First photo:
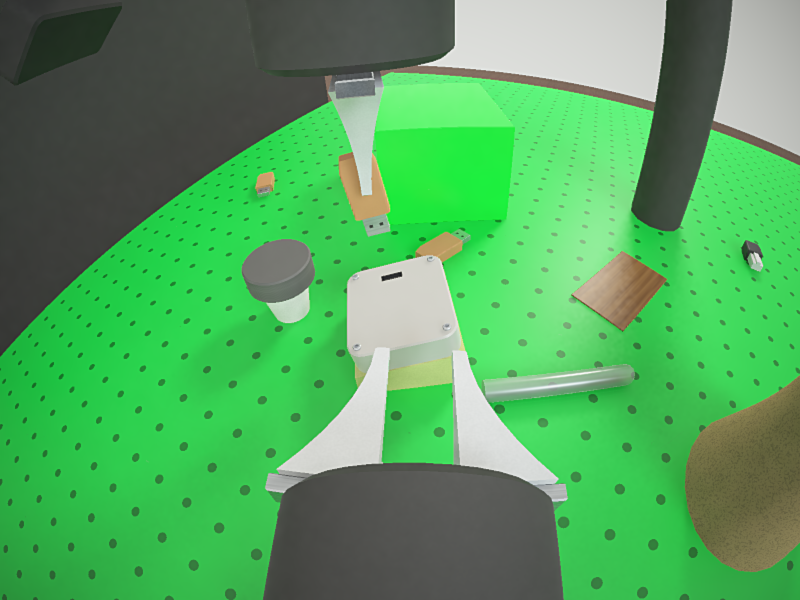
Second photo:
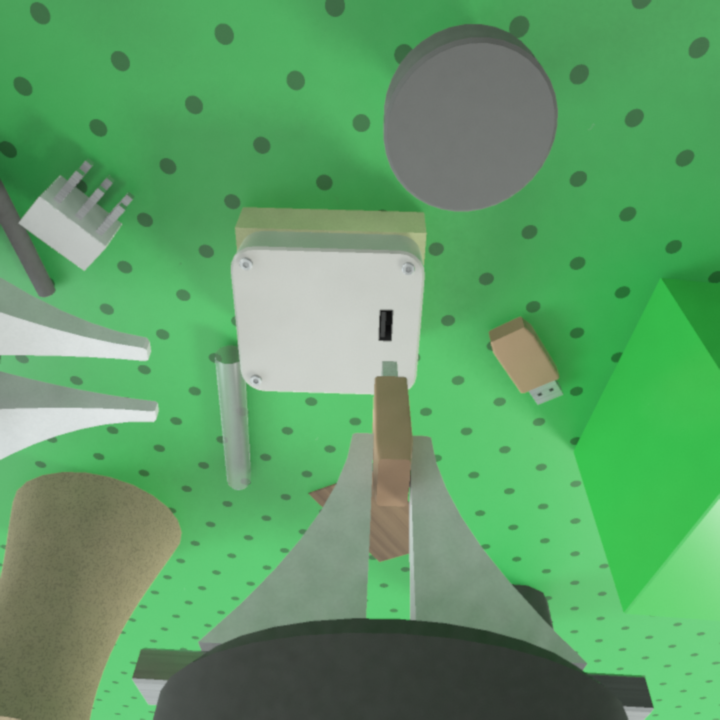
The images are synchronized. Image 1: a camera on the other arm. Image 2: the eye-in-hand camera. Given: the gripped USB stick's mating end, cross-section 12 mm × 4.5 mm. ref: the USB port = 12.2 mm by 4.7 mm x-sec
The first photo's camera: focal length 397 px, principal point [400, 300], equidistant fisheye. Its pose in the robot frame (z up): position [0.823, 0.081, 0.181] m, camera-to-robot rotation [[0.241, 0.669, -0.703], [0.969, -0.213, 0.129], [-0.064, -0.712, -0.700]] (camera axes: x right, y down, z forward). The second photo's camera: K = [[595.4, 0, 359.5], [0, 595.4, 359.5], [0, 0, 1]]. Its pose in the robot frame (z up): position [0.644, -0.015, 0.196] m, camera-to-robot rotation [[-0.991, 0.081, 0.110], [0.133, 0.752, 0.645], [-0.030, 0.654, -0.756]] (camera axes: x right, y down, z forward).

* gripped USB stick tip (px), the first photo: [379, 231]
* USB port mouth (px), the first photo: [391, 276]
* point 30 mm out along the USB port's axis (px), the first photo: [377, 234]
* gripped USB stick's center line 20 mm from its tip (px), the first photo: [368, 199]
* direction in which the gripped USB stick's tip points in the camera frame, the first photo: [0.23, 0.69, 0.69]
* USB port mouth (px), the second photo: [385, 325]
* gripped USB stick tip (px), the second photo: [388, 377]
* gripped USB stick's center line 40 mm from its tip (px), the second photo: [392, 469]
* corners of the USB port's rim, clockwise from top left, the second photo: [379, 309], [393, 309], [391, 341], [378, 341]
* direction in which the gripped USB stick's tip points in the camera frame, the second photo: [0.02, -0.52, 0.85]
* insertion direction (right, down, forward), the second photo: [0.03, -0.52, 0.85]
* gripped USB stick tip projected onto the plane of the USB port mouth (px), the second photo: [387, 328]
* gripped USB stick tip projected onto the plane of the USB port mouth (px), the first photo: [393, 275]

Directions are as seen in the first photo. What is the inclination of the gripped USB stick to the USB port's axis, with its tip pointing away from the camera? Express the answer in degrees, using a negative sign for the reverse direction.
-1
